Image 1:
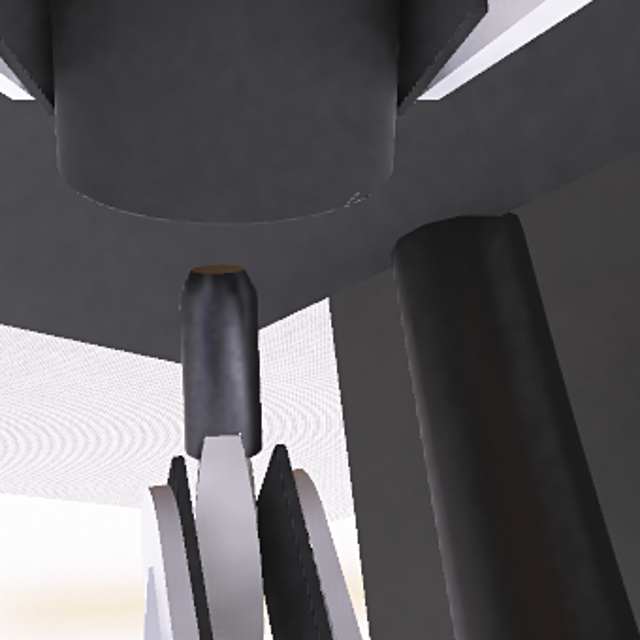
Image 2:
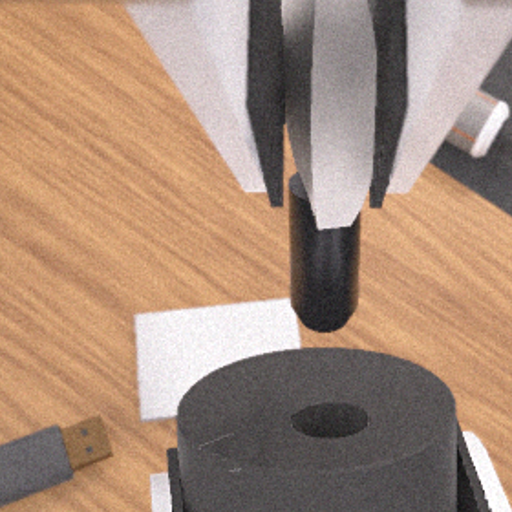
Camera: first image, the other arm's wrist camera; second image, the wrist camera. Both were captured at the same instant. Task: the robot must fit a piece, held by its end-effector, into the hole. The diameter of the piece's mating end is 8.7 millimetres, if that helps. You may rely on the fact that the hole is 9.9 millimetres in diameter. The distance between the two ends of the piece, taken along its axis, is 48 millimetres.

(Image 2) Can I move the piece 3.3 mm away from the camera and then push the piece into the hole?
No. That move goes the wrong way. Tilt the piece's back end 18 deg away from the camera, pivoting on its tip. Move the piece 3.3 mm towards the camera. Then push it straight in.
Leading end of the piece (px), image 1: x=217, y=269
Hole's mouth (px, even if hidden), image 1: x=219, y=176
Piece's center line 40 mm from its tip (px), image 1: x=229, y=630
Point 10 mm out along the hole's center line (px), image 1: x=219, y=262
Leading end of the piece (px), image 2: x=324, y=317
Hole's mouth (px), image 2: x=330, y=419
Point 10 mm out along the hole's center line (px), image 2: x=328, y=345
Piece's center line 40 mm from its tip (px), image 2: x=326, y=22
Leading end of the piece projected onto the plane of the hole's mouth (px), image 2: x=326, y=407
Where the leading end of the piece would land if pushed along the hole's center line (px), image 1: x=217, y=165
